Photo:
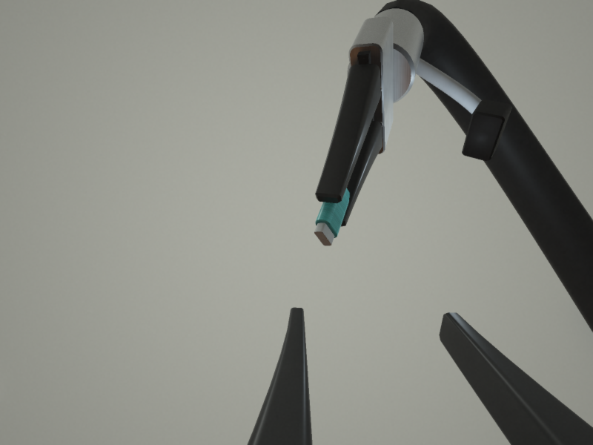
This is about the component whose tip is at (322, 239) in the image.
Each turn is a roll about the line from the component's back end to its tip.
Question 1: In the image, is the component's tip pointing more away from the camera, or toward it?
Toward
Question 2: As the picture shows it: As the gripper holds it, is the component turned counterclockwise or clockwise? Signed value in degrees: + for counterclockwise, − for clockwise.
18
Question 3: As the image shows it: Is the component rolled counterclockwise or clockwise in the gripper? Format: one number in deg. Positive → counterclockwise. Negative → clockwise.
18
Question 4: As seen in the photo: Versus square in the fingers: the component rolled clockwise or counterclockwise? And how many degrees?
Counterclockwise, 18 deg
